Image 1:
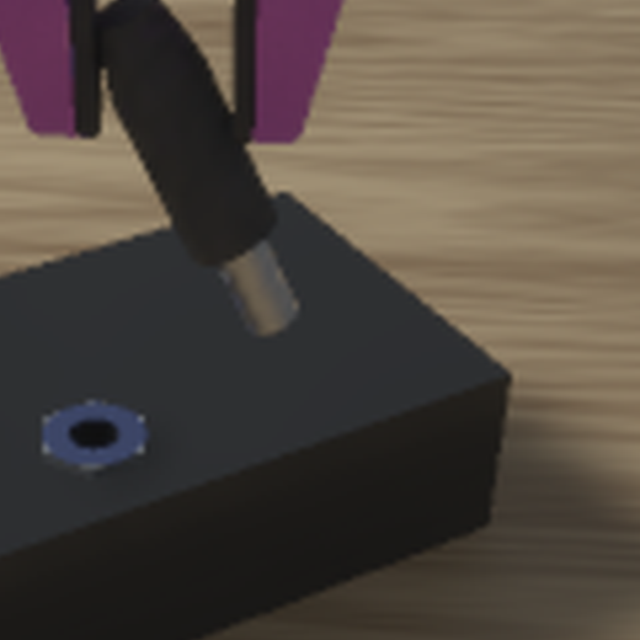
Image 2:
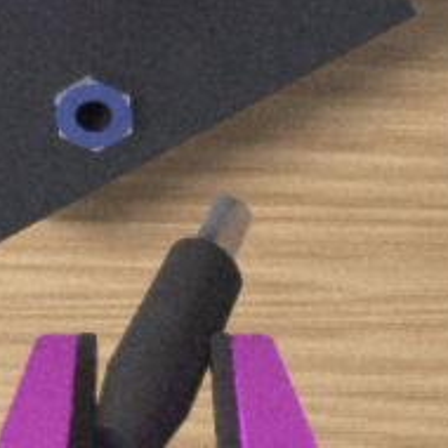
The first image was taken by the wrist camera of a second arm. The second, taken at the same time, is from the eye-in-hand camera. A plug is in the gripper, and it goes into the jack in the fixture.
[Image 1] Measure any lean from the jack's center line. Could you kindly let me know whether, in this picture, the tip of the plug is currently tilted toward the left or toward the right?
The tip is tilted toward the right.
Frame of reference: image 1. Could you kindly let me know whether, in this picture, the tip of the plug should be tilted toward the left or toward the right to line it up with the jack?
The tip should be tilted toward the left.
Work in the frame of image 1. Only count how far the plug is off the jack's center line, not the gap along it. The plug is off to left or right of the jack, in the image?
Right
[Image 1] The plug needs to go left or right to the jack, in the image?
Left
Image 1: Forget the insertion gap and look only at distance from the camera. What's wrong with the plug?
Too close to the camera.
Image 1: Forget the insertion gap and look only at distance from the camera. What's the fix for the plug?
Move it away from the camera.
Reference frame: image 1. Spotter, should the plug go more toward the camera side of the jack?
No
